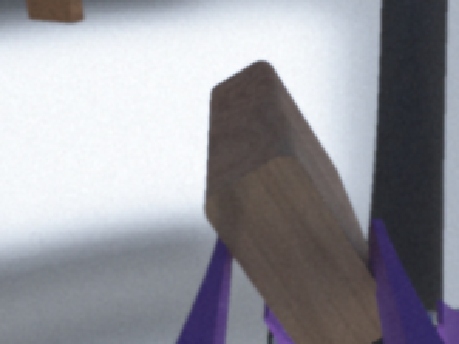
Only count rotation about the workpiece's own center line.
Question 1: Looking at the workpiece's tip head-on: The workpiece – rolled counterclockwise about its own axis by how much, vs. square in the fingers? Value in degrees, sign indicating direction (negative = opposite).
-31

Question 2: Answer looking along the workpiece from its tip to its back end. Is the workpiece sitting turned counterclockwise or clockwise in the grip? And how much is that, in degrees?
31° clockwise

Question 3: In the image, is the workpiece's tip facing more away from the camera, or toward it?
away

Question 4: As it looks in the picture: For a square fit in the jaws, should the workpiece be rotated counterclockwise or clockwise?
clockwise
